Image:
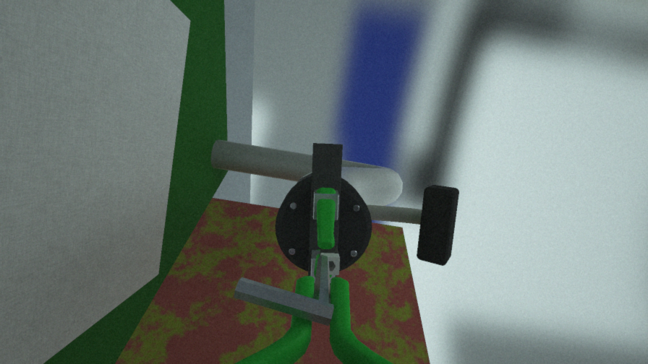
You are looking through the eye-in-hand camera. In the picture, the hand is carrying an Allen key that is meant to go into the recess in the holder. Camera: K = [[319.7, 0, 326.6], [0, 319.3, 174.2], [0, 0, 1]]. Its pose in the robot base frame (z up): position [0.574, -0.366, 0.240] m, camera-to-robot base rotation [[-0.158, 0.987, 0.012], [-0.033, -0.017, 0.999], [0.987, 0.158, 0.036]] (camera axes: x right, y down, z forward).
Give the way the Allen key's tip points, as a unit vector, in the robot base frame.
[0.07, 1.00, 0.04]
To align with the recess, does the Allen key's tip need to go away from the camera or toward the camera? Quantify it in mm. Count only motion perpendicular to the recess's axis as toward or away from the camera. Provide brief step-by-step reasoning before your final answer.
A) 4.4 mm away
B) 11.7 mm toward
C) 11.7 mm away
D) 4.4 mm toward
Tip at [323, 260], recess at [329, 266]
Gap along the axis ≈ 3.8 mm
Pushed straight in, it lands at [323, 258]
Its miss has a component of 8.5 px toward the camera
Scale that way ≈ 1.95 px/mm
Offset = 8.5 / 1.95 = 4.4 mm
So: A
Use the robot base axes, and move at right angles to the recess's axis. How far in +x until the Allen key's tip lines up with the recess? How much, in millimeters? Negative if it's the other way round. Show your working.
Move right ≈ 2.9 mm, along [-0.26, 0.00, 0.97]
Move away from the camera ≈ 4.4 mm, along [0.97, 0.00, 0.26]
x: 2.9 × -0.26 + 4.4 × 0.97 = 3.5 mm
So: 3.5
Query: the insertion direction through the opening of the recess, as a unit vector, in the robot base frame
[0.00, 1.00, 0.00]
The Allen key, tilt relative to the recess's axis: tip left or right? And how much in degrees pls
right, 1 degree
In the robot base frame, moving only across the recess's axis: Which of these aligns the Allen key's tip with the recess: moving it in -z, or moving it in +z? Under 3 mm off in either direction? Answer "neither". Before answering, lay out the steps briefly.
Move right ≈ 2.9 mm, along [-0.26, 0.00, 0.97]
Move away from the camera ≈ 4.4 mm, along [0.97, 0.00, 0.26]
z: 2.9 × 0.97 + 4.4 × 0.26 = 4.0 mm
So: +z
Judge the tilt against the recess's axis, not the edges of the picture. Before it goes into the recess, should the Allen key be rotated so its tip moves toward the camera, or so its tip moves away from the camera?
It should be rotated so its tip moves toward the camera.
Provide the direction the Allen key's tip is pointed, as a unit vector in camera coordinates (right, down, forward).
[0.00, 0.06, 1.00]
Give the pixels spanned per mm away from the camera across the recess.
2.0
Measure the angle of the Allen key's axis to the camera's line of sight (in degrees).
12 degrees
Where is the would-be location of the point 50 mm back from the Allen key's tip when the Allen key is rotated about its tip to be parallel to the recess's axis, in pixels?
[326, 302]
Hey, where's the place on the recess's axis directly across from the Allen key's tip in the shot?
[330, 268]
